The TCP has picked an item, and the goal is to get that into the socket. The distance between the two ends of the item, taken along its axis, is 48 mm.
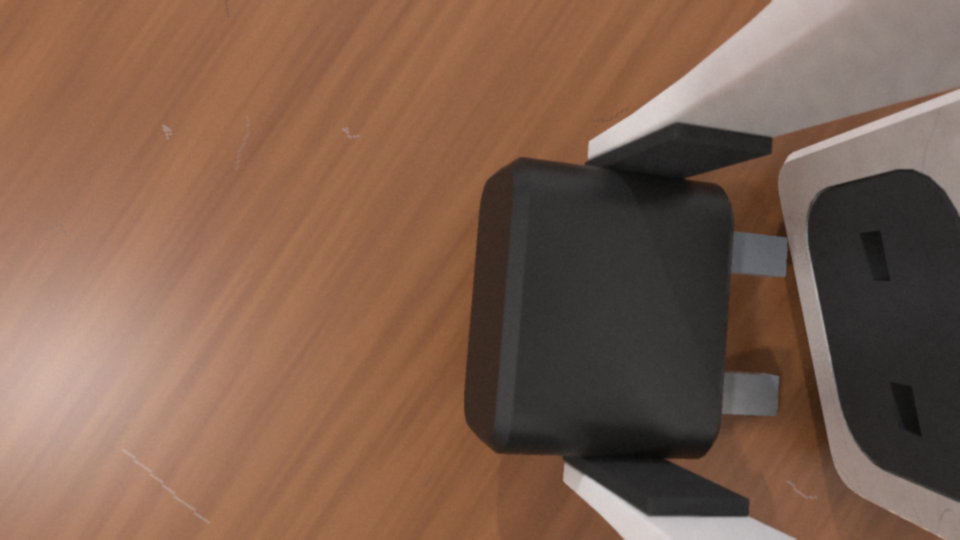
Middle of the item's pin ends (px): (776, 325)
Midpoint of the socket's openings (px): (889, 332)
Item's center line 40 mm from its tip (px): (542, 306)
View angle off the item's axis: 53°
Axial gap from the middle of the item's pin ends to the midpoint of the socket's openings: 9.5 mm
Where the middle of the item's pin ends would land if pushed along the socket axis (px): (832, 314)

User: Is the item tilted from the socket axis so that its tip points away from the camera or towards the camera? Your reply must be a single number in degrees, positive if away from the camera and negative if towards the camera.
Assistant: 14

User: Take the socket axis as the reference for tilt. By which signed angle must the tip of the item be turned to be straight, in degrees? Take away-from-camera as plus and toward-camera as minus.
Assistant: -14°

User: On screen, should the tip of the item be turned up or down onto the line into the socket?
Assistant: up

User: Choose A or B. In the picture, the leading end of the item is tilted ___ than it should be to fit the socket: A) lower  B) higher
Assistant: A

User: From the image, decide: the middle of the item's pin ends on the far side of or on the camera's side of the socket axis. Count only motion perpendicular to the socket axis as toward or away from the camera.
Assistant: Far side

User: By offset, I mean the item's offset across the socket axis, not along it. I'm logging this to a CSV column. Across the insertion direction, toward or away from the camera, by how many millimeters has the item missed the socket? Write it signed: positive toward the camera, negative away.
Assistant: -13.5
